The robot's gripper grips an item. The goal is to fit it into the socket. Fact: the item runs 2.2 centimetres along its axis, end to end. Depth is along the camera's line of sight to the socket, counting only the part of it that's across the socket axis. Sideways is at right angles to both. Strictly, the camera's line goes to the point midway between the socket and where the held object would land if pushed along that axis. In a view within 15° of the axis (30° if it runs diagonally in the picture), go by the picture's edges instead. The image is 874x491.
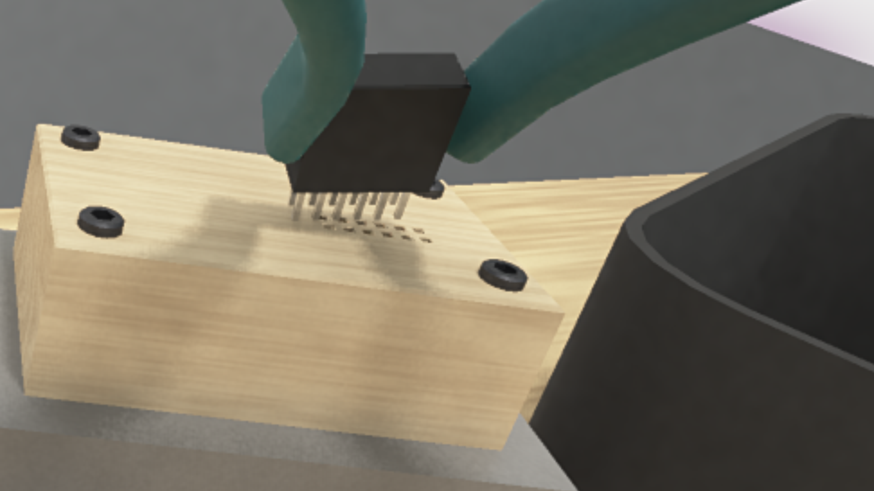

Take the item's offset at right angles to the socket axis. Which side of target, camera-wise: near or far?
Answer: Near.
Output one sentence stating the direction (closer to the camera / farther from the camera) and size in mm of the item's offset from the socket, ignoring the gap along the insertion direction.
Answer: The item is 2 mm closer to the camera.
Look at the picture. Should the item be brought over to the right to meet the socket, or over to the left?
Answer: right
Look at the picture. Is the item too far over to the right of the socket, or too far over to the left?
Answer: left
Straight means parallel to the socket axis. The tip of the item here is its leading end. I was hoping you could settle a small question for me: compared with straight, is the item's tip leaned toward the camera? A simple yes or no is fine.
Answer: No
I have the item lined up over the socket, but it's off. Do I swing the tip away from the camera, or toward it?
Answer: Toward the camera.
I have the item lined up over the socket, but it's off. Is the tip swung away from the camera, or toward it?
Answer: Away from the camera.
